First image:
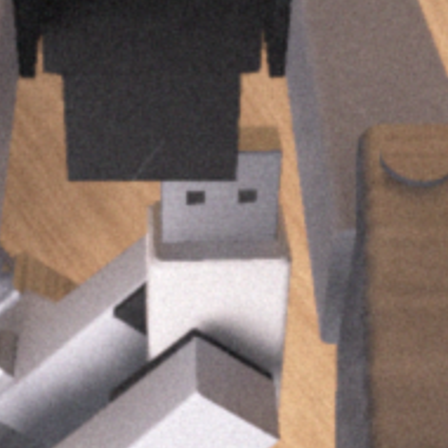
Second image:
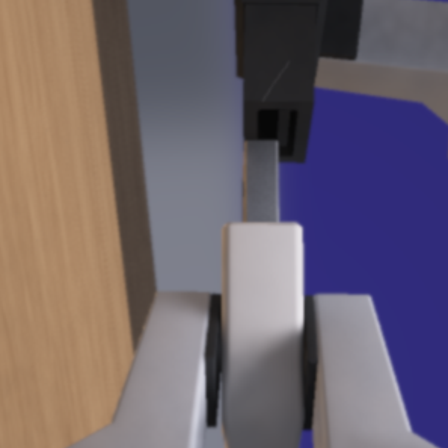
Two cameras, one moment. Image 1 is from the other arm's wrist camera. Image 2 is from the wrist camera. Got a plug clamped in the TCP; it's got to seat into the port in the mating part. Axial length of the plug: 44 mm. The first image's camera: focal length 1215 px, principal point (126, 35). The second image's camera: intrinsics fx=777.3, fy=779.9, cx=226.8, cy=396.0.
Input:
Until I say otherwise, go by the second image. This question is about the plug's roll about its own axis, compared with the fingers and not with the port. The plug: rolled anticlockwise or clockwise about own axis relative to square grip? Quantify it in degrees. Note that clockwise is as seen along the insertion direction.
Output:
clockwise, 2°

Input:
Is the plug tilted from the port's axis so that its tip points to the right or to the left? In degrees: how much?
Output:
left, 2°

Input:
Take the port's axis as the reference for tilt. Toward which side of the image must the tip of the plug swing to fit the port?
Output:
Right

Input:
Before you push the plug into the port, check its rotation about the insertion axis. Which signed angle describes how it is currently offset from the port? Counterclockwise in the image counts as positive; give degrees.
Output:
-2°

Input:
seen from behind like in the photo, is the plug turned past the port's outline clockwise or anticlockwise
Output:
clockwise

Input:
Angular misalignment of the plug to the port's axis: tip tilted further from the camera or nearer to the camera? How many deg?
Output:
0°

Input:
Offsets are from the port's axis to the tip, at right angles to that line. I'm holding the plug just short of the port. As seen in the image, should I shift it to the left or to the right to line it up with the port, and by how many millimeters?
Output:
To the right, 2 mm

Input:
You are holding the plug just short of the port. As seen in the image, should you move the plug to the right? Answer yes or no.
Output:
Yes

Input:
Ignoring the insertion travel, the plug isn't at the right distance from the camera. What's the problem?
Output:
It's too far from the camera.

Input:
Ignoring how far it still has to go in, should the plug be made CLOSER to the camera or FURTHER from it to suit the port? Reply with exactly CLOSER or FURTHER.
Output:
CLOSER
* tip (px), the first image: (220, 139)
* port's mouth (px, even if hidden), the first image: (151, 151)
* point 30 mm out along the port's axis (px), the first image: (152, 354)
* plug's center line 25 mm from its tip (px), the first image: (214, 315)
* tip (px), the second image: (259, 159)
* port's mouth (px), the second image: (276, 134)
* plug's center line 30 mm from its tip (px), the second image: (260, 368)
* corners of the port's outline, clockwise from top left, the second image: (257, 108), (298, 109), (293, 157), (256, 156)
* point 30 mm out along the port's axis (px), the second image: (271, 356)
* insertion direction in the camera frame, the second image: [0.03, -0.99, 0.16]
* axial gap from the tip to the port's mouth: 0 mm
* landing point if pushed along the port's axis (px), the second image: (259, 158)
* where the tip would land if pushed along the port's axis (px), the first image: (221, 137)

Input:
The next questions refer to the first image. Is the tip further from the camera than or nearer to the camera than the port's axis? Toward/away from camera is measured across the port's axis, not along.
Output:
further

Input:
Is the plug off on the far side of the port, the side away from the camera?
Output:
Yes
